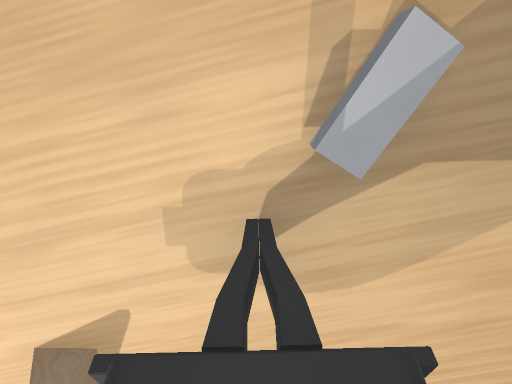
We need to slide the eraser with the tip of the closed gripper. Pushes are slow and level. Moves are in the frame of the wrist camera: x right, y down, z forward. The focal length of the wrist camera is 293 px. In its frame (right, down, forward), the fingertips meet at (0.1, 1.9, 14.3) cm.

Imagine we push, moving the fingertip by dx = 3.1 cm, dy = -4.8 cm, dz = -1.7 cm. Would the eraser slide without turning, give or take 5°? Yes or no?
No

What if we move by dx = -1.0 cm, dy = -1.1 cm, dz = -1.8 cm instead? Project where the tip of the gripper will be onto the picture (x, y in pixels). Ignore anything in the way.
(235, 212)

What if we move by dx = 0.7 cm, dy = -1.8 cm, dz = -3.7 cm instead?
(279, 195)
